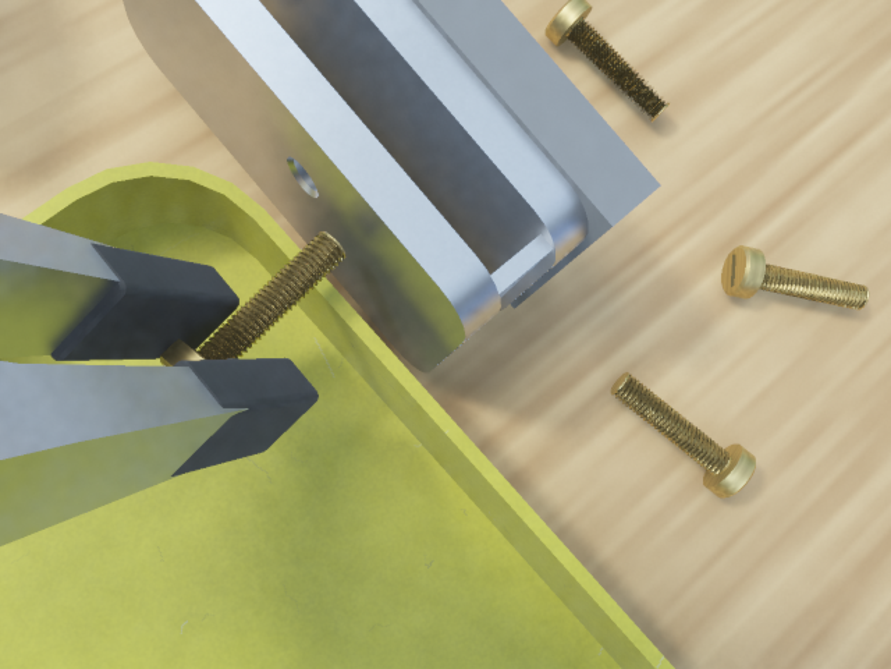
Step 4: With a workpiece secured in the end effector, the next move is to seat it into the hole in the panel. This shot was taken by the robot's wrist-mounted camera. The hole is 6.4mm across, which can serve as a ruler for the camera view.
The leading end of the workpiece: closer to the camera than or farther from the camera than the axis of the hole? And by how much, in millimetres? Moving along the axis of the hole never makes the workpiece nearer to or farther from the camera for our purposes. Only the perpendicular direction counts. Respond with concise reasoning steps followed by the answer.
Tip at [333, 244], hole at [302, 177]
Gap along the axis ≈ 3.6 mm
Pushed straight in, it lands at [350, 231]
Its miss has a component of 7.2 px closer to the camera
Scale that way ≈ 1.68 px/mm
Offset = 7.2 / 1.68 = 4.3 mm
Final answer: 4.3 mm closer
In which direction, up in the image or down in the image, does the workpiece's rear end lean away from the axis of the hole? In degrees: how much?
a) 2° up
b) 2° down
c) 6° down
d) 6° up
c
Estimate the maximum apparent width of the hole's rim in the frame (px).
40
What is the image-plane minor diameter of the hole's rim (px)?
10
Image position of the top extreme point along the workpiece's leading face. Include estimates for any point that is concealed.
[321, 230]
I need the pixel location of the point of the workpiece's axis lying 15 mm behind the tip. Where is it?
[266, 307]
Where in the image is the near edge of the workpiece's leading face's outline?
[338, 241]
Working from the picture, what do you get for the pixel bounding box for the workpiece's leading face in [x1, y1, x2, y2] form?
[320, 230, 346, 257]
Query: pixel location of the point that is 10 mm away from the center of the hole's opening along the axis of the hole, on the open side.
[253, 212]
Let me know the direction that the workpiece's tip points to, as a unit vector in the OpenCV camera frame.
[0.66, -0.70, 0.29]
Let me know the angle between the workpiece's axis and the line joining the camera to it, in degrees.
74
